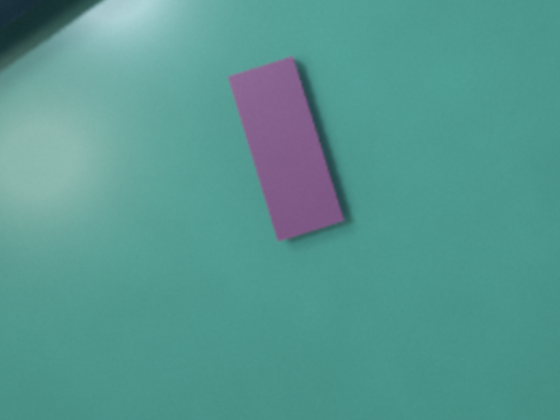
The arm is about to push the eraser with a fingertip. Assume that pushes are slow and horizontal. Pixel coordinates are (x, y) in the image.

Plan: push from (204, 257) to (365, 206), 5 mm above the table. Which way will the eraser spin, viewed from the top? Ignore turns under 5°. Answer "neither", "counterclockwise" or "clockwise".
counterclockwise
